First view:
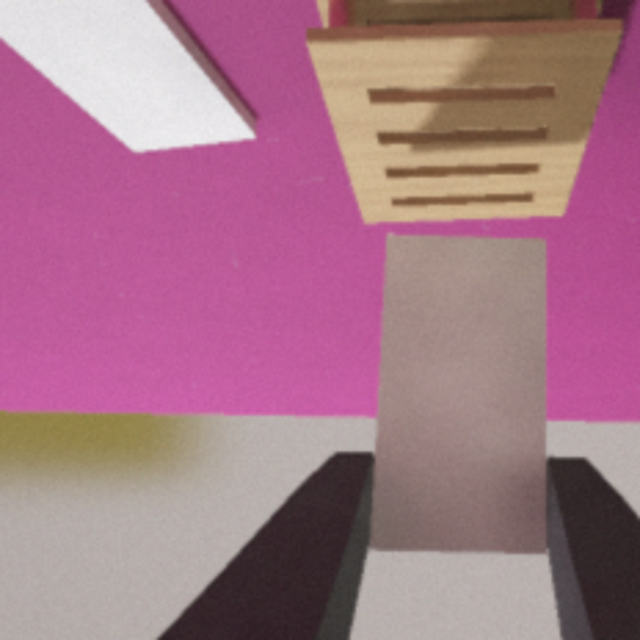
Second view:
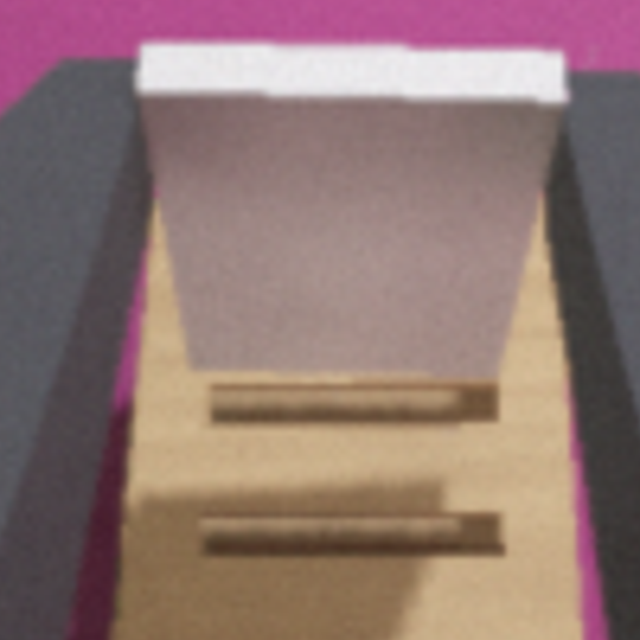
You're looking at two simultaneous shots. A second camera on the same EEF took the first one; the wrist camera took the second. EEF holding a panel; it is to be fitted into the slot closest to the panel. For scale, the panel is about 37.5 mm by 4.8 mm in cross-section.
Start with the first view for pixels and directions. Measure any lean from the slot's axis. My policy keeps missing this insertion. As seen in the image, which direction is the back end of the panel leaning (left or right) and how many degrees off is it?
Left, 4 degrees

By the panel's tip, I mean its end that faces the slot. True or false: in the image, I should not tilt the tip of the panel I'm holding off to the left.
False

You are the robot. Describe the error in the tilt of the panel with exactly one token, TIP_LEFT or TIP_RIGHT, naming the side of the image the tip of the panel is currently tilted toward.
TIP_RIGHT
